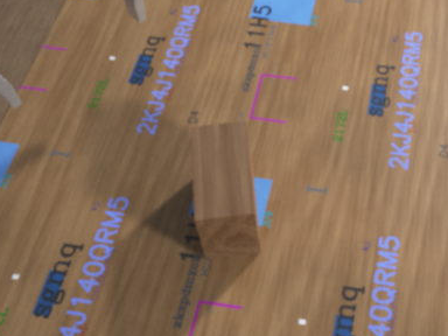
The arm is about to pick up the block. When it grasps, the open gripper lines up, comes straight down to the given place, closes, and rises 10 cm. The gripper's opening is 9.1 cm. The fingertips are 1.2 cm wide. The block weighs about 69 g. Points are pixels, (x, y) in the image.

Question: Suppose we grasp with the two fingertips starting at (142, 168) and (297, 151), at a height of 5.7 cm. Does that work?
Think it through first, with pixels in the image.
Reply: Way in: clear.
Between the pads: nothing. They close 0.5 cm short of it.
Answer: No
